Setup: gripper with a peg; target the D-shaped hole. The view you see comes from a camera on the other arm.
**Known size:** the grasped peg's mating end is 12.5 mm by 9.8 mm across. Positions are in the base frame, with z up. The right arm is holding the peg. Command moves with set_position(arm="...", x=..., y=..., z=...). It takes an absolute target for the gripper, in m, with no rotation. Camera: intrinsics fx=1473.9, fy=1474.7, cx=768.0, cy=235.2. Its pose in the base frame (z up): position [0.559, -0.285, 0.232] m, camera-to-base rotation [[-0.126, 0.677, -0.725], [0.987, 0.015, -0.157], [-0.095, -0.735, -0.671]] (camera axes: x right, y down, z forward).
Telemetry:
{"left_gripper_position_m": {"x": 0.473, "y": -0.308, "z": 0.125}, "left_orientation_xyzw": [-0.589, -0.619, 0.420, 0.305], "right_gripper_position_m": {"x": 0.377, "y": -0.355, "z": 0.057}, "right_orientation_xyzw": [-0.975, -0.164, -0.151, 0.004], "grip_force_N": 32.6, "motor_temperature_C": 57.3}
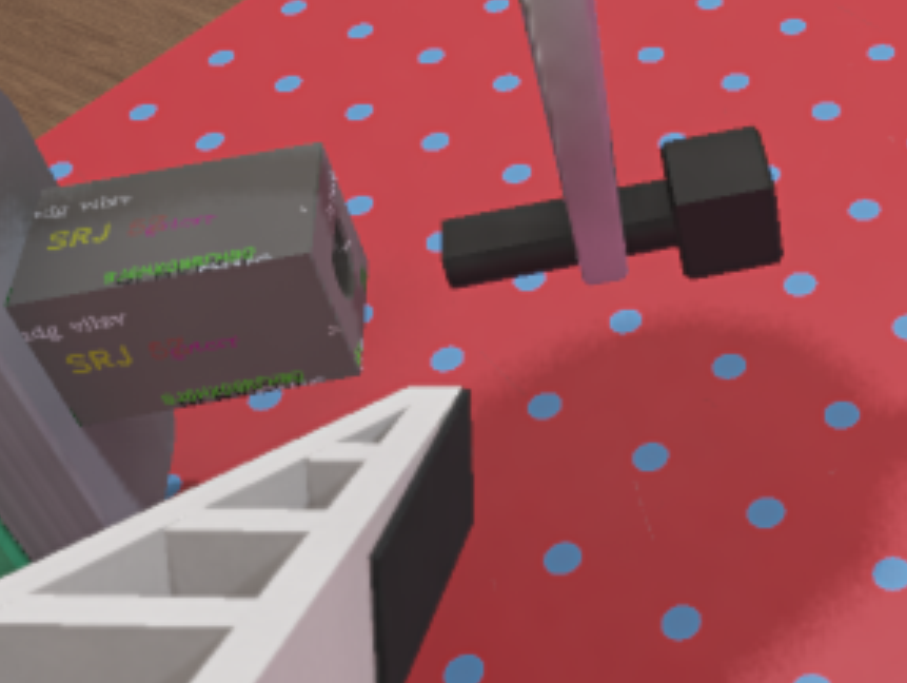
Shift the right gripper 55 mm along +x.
set_position(arm="right", x=0.432, y=-0.355, z=0.057)
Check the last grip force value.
32.6 N
